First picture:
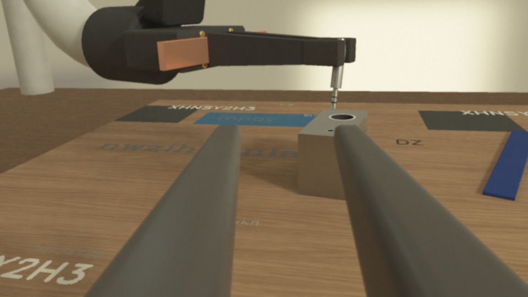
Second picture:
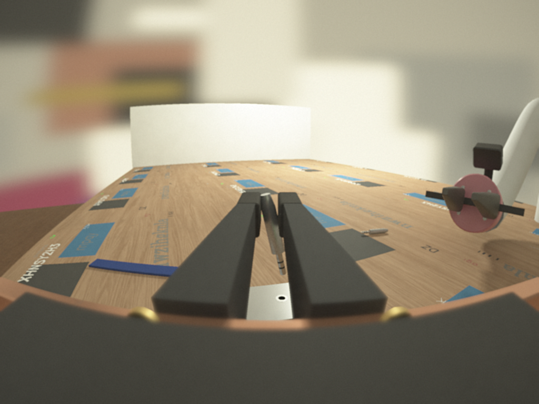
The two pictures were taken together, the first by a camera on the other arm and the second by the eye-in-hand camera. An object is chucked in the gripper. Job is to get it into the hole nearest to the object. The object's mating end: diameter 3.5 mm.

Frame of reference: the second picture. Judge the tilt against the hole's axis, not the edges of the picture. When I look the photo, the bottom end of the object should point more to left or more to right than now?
left

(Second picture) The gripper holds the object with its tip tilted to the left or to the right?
The tip is tilted to the right.

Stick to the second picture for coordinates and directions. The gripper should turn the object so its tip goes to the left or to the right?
So the tip goes to the left.

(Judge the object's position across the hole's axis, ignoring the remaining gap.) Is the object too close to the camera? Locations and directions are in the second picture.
No.
